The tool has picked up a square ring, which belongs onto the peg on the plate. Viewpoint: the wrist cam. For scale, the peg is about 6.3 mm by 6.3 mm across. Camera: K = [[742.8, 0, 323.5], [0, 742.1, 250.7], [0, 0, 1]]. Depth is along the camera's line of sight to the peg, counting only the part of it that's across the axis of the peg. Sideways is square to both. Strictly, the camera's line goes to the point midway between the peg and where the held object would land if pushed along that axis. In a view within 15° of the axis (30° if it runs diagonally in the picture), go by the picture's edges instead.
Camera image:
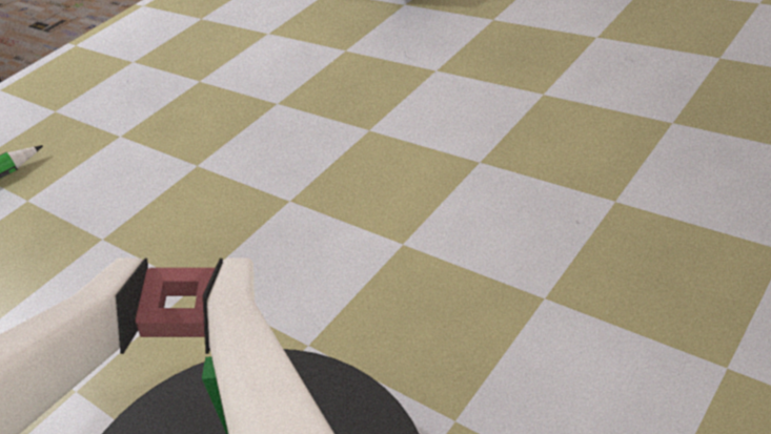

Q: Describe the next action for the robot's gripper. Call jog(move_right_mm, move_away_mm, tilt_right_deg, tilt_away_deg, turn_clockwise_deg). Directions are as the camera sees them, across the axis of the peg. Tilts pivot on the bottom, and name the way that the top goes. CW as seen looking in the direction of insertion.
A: jog(2.2, 4.6, -8, 7, 0)

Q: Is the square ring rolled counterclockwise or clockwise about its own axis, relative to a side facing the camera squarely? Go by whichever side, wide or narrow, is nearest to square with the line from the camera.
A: clockwise
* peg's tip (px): [217, 366]
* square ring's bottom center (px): [181, 309]
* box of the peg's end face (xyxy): [201, 353, 232, 379]
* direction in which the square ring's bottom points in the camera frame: [0.00, 0.71, 0.71]
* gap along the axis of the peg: 23.9 mm
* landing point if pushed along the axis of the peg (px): [214, 384]
